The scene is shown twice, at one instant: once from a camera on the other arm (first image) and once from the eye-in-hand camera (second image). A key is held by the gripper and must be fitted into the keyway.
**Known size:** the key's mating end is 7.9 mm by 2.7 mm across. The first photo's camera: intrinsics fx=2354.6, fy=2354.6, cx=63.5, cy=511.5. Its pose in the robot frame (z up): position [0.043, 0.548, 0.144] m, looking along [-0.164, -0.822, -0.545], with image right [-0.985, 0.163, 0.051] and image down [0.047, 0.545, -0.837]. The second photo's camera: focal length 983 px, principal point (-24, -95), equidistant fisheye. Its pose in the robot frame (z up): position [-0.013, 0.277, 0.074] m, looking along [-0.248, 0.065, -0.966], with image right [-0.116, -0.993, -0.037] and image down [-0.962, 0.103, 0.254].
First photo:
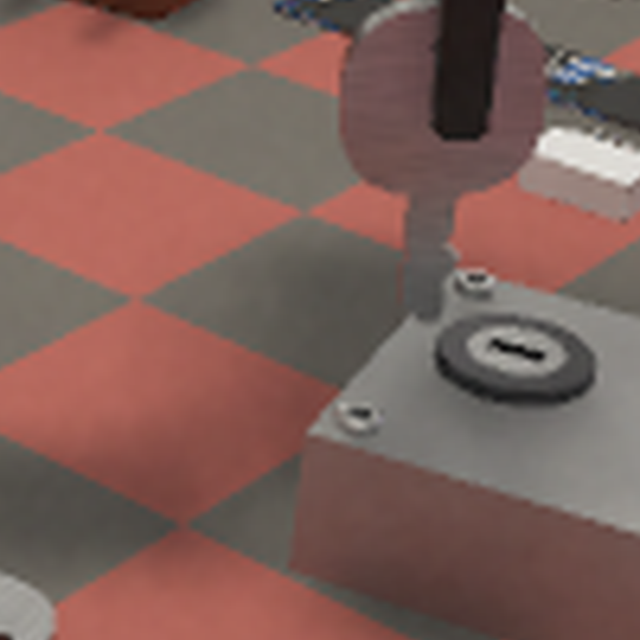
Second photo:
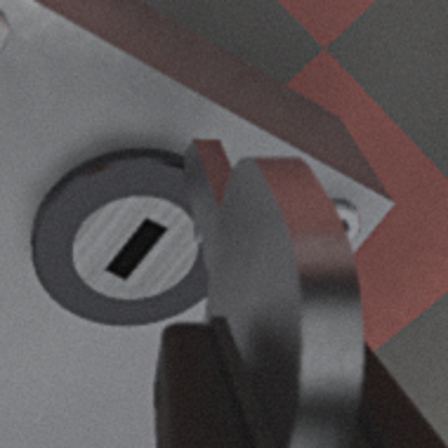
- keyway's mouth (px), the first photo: (516, 350)
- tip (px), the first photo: (427, 318)
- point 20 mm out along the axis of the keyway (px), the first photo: (539, 223)
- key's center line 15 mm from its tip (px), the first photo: (433, 224)
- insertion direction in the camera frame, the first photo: [-0.05, 0.84, 0.54]
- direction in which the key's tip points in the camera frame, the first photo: [0.03, 0.83, 0.56]
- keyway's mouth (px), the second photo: (135, 249)
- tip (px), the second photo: (197, 162)
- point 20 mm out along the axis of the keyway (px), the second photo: (157, 368)
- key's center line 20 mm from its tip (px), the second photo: (232, 260)
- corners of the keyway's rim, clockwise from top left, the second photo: (145, 216), (168, 228), (125, 280), (103, 269)
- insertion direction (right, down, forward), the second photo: [0.04, -0.25, 0.97]
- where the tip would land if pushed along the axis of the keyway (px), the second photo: (194, 152)
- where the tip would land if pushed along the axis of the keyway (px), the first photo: (425, 330)
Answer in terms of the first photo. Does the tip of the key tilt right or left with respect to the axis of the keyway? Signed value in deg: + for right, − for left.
4
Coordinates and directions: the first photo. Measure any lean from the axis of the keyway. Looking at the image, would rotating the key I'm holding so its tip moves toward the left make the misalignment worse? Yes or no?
No
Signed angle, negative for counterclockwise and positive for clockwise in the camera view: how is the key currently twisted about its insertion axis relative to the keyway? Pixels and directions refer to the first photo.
-29°
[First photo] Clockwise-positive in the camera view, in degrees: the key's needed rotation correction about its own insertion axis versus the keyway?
29°
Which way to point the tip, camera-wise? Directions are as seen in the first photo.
Toward the camera.
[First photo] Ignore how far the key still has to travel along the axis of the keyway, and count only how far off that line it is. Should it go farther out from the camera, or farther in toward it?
Farther in toward the camera, 2 mm.
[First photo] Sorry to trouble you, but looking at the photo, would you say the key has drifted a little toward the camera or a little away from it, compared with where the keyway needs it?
away
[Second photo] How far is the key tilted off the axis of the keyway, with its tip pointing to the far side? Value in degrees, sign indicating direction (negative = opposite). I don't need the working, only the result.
5
